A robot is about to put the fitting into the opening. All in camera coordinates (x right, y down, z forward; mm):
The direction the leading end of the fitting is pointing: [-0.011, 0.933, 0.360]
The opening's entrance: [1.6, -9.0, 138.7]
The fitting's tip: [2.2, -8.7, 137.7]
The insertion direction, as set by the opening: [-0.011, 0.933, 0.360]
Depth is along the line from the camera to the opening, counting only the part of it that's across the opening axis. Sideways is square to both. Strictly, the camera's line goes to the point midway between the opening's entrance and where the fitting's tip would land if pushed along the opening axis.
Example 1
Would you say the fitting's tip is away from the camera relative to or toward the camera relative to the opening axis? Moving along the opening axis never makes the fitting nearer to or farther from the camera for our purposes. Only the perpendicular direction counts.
Toward
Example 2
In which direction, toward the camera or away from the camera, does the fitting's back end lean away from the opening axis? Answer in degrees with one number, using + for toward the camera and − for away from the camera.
0
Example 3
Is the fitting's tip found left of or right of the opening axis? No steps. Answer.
Right
